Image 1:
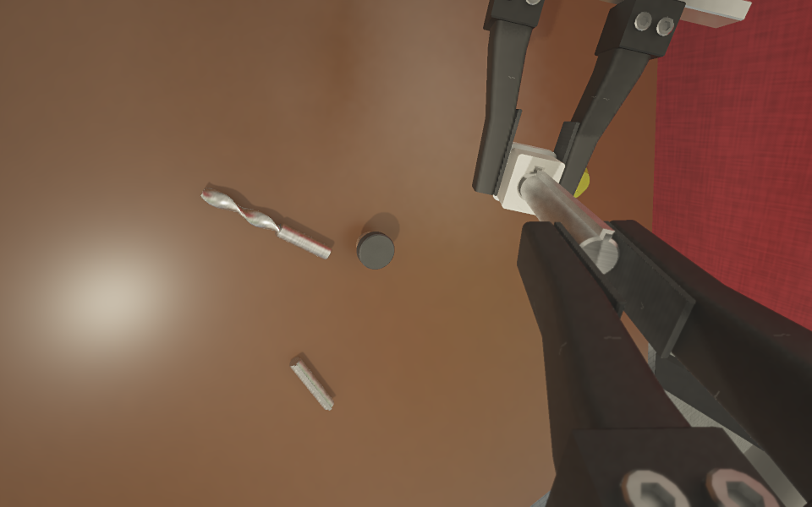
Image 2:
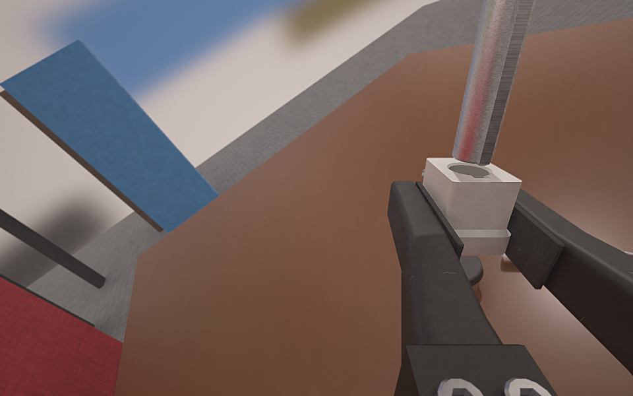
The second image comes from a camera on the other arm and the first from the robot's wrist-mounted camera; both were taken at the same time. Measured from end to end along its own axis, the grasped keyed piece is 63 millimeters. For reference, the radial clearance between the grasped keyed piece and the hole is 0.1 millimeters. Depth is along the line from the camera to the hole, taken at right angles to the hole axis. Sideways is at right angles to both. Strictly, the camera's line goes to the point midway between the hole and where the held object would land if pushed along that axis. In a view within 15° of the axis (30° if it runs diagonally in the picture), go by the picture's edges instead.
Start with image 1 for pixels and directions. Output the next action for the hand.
It's lined up and straight, so guide it straight in.
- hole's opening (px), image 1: x=532, y=186
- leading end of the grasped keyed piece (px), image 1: x=534, y=188
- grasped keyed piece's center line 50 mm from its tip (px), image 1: x=578, y=237
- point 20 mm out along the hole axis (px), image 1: x=546, y=201
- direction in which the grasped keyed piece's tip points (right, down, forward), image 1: [0.06, -0.45, 0.89]
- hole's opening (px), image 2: x=469, y=168
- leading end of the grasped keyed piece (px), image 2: x=471, y=159
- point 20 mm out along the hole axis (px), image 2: x=485, y=98
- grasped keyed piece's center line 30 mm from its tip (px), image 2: x=498, y=43
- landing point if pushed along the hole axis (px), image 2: x=469, y=168
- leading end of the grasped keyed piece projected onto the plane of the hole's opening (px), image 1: x=532, y=186
